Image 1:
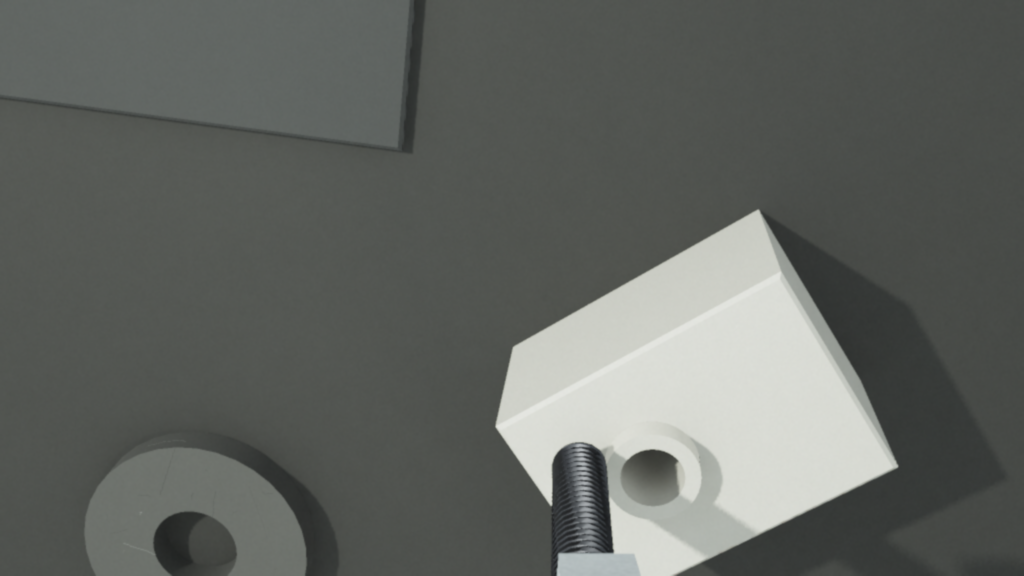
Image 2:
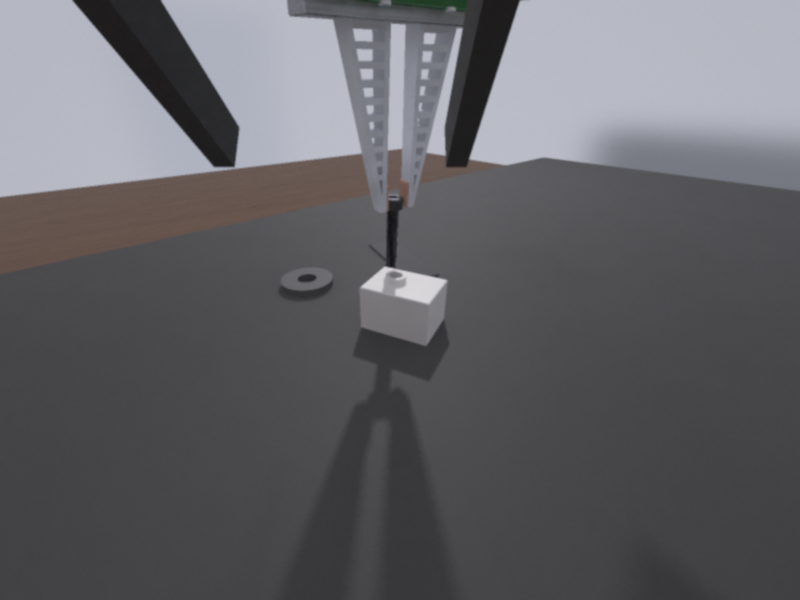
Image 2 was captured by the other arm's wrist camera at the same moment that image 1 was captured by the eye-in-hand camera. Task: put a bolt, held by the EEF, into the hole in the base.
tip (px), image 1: (579, 465)
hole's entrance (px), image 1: (652, 477)
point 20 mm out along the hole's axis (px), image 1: (656, 554)
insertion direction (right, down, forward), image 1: [0.09, -0.34, 0.93]
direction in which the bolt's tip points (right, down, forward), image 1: [0.03, -0.35, 0.94]
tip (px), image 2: (390, 265)
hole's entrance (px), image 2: (395, 275)
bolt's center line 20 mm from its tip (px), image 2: (391, 237)
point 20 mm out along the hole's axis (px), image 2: (396, 246)
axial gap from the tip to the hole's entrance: 1.9 mm
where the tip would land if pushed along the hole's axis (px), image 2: (390, 268)
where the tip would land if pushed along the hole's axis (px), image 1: (579, 458)
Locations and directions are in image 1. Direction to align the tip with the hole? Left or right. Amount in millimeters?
10.5 mm right
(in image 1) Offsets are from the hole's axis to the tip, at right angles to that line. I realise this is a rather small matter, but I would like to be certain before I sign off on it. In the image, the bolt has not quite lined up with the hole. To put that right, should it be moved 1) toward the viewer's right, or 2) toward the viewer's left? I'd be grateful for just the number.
1
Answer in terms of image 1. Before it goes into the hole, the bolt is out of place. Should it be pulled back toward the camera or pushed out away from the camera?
Pushed out
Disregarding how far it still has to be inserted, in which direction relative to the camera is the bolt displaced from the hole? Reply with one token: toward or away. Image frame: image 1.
toward
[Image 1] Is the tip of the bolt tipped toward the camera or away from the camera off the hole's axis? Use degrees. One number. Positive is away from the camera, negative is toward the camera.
0
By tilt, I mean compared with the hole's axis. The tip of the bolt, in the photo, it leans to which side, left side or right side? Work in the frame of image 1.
left
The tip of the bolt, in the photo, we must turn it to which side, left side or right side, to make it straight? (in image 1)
right
